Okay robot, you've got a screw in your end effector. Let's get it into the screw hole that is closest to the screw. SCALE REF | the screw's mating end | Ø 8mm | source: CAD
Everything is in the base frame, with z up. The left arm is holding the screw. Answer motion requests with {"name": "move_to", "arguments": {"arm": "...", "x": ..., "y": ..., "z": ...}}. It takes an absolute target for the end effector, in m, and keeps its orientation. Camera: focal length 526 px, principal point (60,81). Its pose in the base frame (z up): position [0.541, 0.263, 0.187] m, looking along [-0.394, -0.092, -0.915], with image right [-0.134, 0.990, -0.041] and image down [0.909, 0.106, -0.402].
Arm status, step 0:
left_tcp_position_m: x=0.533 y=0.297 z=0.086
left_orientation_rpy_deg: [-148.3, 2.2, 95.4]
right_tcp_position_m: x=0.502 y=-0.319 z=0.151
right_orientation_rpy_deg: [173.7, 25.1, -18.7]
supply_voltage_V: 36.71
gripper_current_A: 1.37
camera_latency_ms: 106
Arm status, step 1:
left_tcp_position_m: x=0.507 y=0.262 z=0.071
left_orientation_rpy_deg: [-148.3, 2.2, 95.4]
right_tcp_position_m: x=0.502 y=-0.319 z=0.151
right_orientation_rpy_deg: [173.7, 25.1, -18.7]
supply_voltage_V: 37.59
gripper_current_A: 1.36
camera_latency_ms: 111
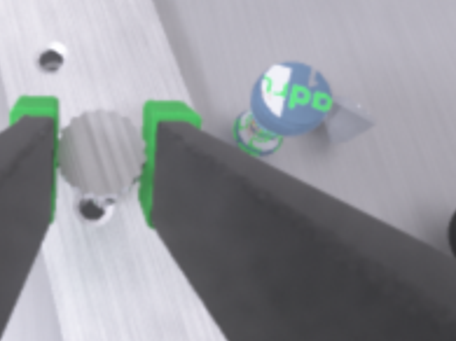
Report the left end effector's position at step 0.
x=0.533 y=0.297 z=0.086

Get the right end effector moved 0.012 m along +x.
{"name": "move_to", "arguments": {"arm": "right", "x": 0.514, "y": -0.319, "z": 0.151}}
